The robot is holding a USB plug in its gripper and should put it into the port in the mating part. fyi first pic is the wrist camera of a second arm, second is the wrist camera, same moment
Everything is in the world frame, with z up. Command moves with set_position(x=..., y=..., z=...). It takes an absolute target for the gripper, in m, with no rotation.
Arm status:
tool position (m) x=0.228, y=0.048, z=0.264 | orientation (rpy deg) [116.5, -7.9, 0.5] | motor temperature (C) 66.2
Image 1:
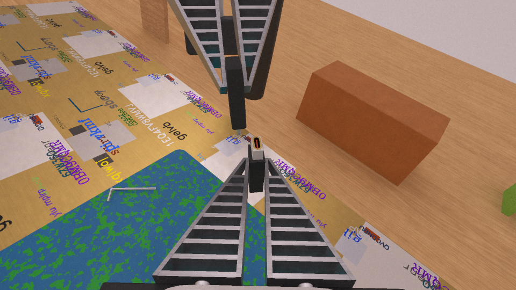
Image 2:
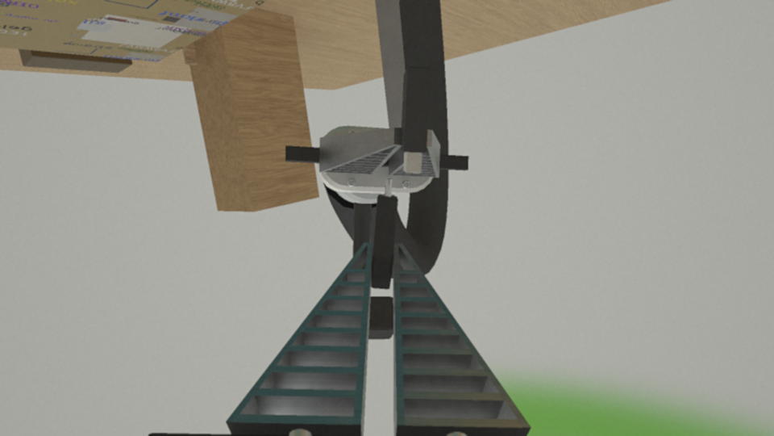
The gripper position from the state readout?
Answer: x=0.228, y=0.048, z=0.264
